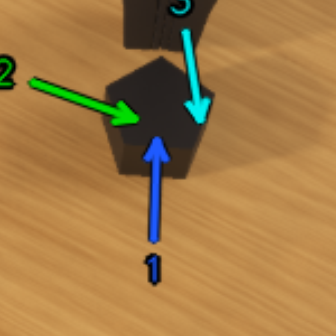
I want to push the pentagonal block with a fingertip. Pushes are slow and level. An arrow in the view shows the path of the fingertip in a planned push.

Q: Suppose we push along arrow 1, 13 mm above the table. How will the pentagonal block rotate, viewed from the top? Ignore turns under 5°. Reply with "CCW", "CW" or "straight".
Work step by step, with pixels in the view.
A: The push goes from [153, 239] to [157, 141].
In the view, it goes mostly up.
The center of mass is at [156, 121].
The push's line passes through the center of mass.
Pushing up, through the center of mass, slides it with almost no turn.
Answer: straight
